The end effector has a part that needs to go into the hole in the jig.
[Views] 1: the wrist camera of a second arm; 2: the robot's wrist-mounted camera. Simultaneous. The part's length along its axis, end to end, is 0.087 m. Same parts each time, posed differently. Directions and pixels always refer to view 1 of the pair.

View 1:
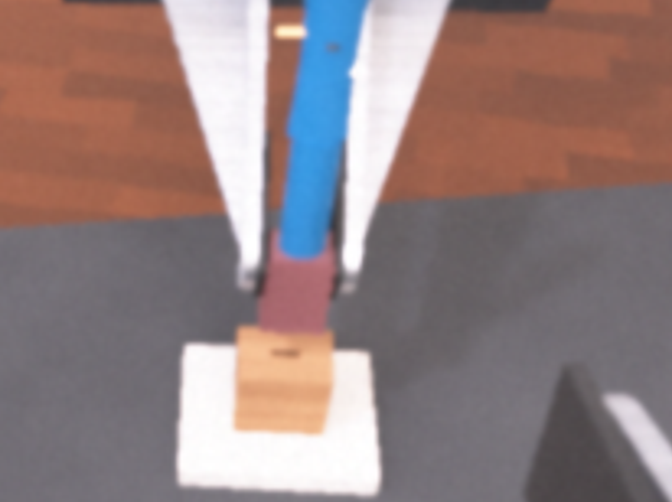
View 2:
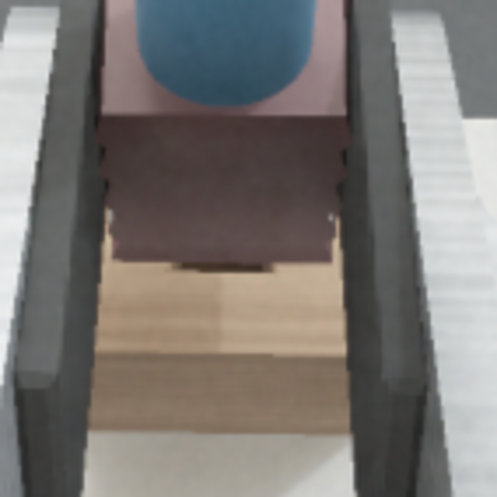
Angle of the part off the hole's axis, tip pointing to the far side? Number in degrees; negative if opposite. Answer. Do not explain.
0
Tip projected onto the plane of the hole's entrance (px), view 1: x=286, y=352
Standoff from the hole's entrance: 7 mm

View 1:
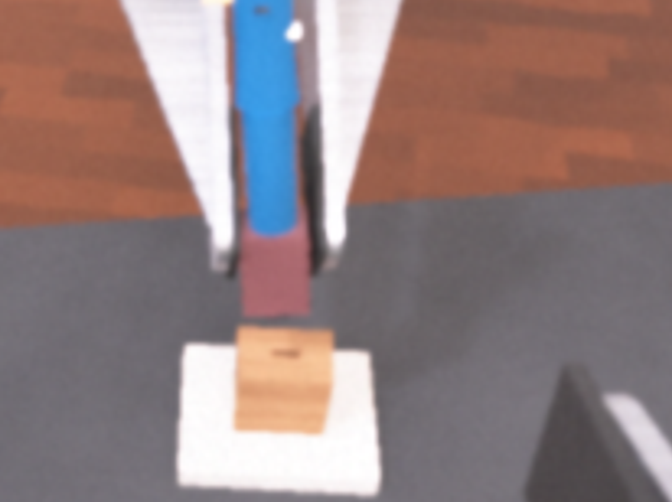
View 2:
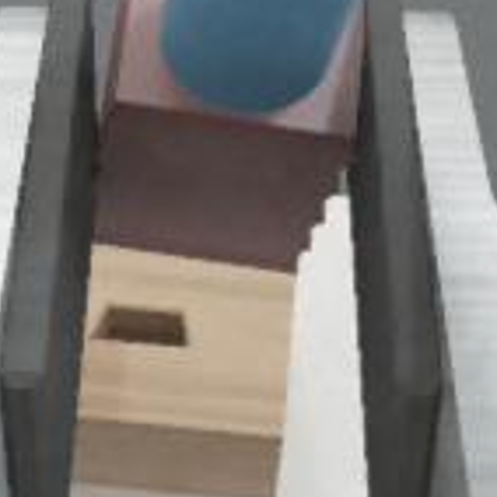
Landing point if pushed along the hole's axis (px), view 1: x=271, y=362
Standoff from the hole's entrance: 15 mm

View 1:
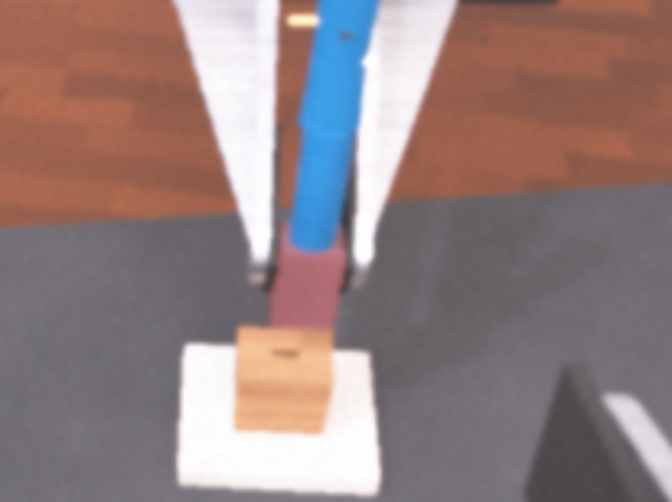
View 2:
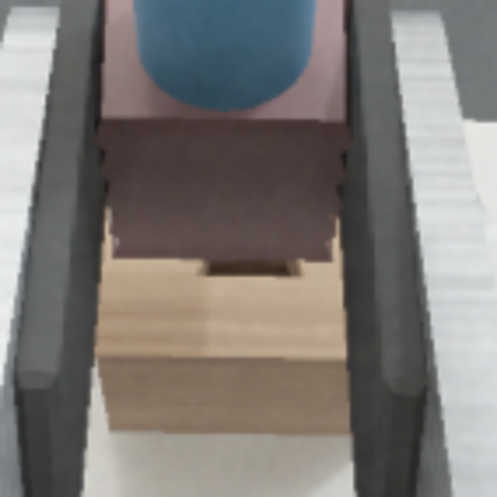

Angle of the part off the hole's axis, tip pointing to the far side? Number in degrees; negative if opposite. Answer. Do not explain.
-1
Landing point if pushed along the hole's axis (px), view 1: x=294, y=353
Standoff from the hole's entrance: 8 mm

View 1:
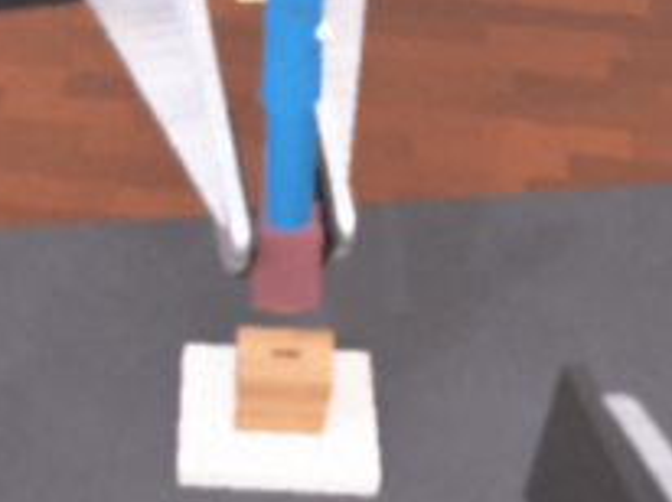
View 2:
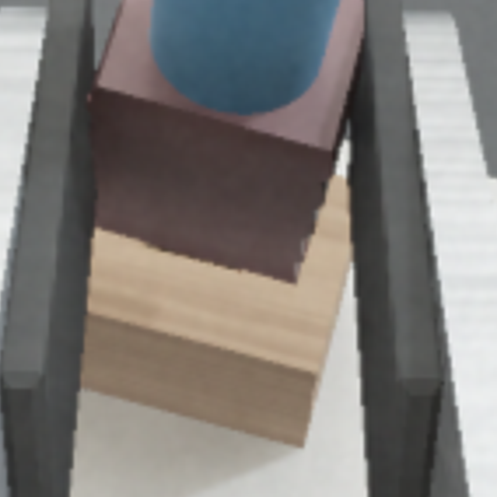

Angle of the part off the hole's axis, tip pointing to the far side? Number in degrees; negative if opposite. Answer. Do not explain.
-1
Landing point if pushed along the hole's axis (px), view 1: x=279, y=345
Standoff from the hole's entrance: 12 mm

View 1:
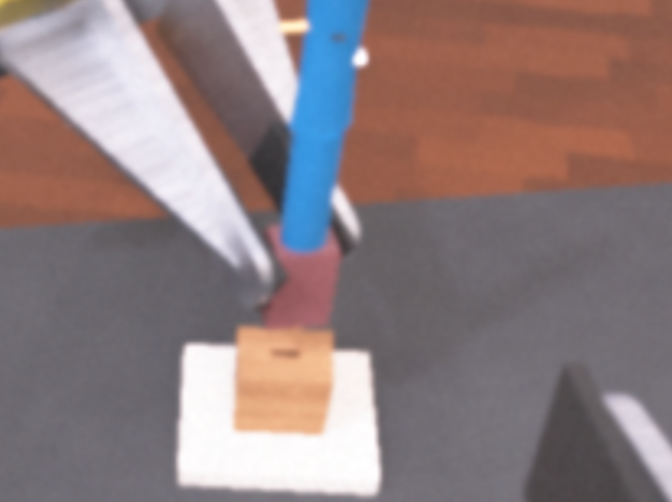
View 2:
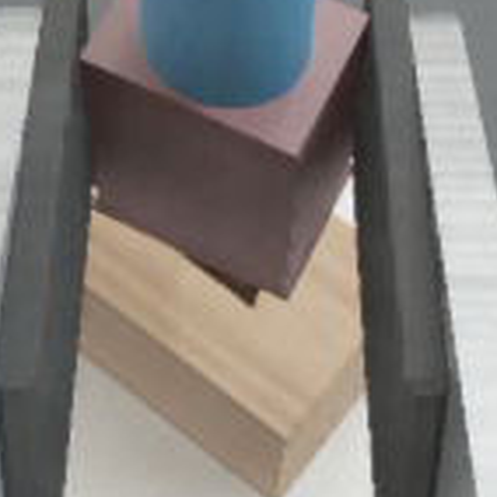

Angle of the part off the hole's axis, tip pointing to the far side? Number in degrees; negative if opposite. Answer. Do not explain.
0
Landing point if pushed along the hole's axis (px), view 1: x=286, y=352
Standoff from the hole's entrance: 9 mm

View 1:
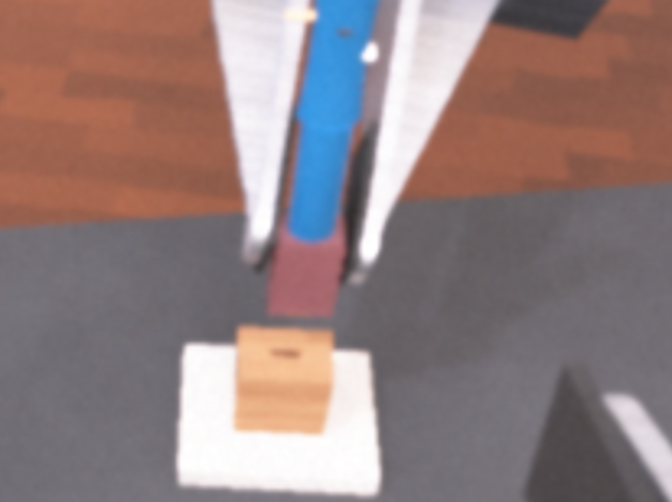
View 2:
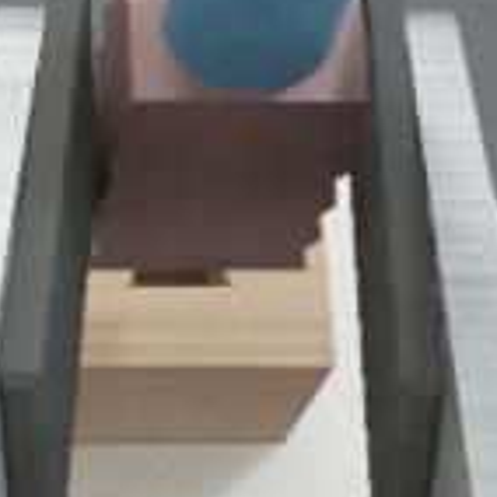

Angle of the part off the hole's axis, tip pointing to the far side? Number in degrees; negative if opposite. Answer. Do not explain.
3
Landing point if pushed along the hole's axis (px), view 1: x=292, y=347
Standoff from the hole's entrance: 11 mm
